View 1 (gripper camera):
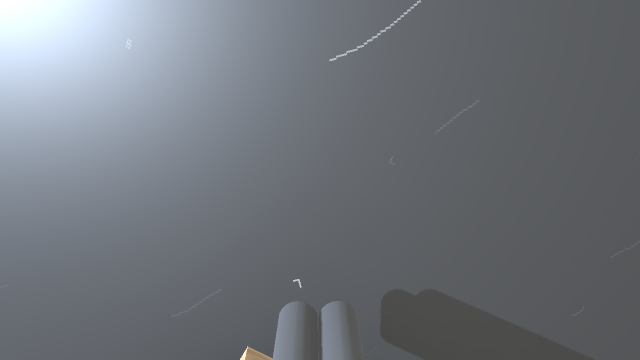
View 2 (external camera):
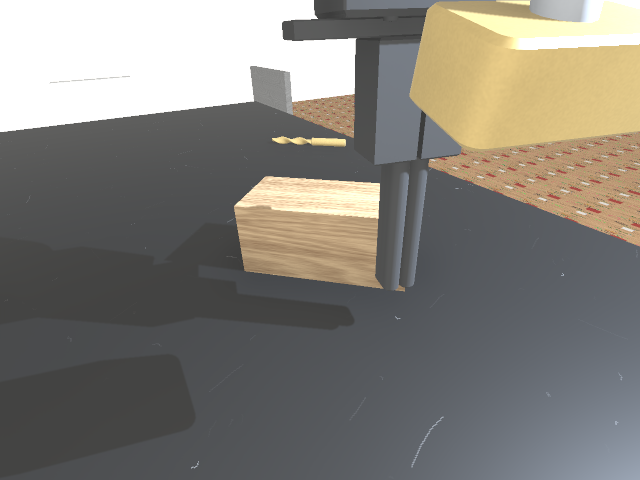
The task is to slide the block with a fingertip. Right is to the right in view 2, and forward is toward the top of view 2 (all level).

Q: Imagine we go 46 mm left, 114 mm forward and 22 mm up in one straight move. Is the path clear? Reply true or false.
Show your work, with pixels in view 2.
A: Path of the gripper's tip: (394, 281) to (311, 173)
Height above the table: 30 mm to 52 mm
After 28 mm, a finger hits the block at (376, 217).
Answer: false
